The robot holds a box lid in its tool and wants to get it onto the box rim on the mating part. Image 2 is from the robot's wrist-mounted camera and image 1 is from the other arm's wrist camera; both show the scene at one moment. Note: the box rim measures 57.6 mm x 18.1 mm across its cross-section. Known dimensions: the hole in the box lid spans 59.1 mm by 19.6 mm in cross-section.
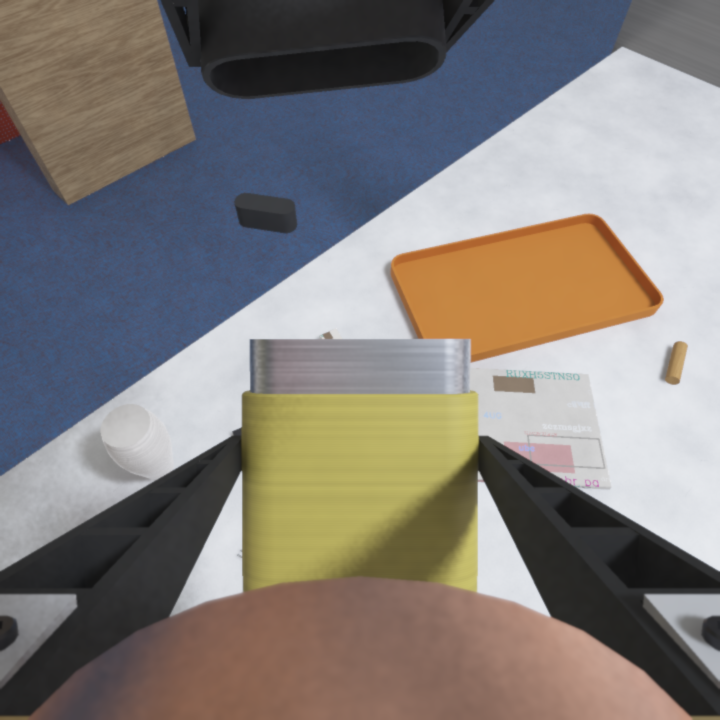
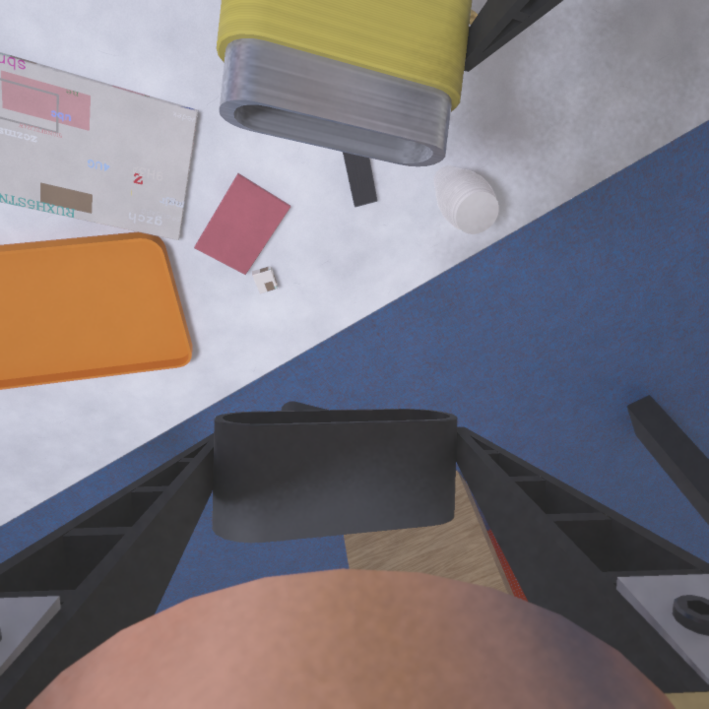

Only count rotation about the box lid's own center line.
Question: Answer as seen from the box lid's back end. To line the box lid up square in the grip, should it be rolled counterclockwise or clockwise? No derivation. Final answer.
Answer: counterclockwise

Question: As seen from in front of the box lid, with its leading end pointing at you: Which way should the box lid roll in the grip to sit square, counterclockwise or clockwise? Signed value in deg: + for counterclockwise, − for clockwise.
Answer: -17

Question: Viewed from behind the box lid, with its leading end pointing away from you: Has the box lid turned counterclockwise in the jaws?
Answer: no

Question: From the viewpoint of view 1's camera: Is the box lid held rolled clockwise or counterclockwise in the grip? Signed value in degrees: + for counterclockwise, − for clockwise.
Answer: 17
